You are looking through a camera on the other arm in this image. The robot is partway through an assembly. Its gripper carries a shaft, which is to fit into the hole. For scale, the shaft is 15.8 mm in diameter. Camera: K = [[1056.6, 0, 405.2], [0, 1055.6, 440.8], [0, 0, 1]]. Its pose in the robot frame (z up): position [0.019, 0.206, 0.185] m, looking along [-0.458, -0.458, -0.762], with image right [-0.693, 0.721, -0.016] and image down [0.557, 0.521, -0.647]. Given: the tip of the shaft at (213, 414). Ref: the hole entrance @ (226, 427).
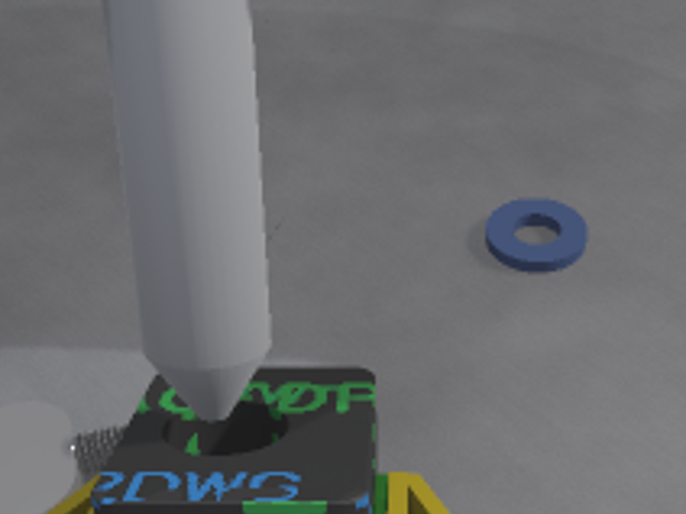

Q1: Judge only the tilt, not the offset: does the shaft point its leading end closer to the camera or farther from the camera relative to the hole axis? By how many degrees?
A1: 0°
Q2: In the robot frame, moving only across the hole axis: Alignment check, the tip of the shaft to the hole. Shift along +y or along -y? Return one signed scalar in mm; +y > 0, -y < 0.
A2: -0.4
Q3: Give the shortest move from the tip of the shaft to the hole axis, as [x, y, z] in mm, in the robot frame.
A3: [-2.0, -0.4, -0.8]
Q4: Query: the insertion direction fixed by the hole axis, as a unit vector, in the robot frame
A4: [0.30, 0.26, -0.92]
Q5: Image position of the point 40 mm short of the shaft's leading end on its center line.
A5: (184, 90)
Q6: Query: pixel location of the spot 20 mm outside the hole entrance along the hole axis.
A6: (213, 280)
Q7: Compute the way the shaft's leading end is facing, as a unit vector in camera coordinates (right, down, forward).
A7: [0.00, 0.90, 0.44]
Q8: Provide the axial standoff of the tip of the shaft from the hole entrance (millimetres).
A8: 2.7 mm
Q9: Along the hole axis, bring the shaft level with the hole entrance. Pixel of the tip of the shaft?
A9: (215, 433)
